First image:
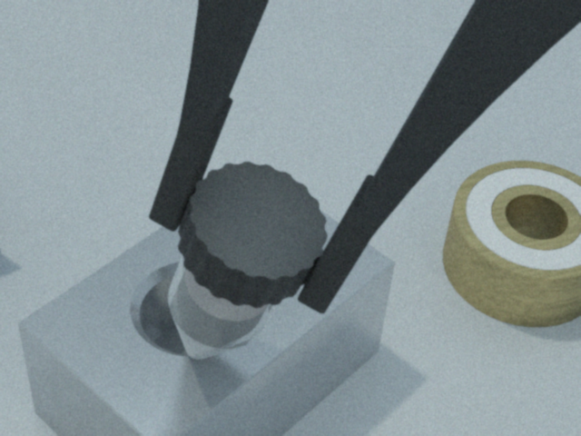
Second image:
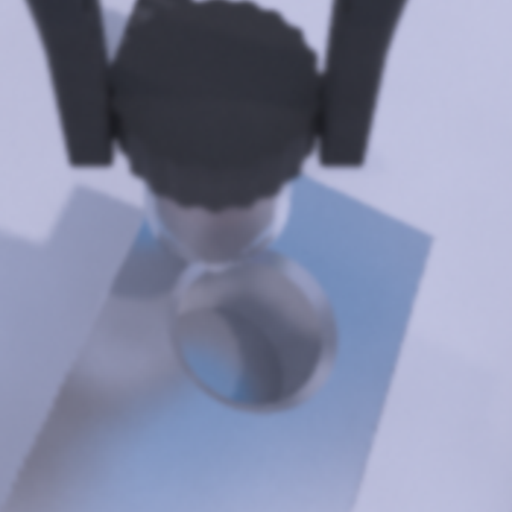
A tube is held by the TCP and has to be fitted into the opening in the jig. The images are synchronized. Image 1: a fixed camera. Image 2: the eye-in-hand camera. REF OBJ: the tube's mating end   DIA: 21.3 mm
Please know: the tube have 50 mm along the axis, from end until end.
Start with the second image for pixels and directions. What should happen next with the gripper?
Tilt the tube's tail end 16° to the right, pivoting on its lower end. Move the tube 6.4 mm to the right and 10.7 mm toward the bottom of the picture. Then guide it straight in.
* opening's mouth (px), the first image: [192, 306]
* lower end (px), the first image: [197, 348]
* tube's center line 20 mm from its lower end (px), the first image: [219, 301]
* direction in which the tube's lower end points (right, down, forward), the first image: [-0.30, 0.57, 0.76]
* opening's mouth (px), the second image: [254, 326]
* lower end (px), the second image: [216, 257]
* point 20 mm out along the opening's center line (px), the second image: [295, 275]
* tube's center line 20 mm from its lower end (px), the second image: [216, 196]
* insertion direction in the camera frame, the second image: [-0.27, 0.50, 0.82]
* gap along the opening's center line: 0.8 mm
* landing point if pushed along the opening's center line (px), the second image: [215, 259]
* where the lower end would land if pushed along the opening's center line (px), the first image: [197, 350]
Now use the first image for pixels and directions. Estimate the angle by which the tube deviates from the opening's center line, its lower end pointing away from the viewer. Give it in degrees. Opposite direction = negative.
8
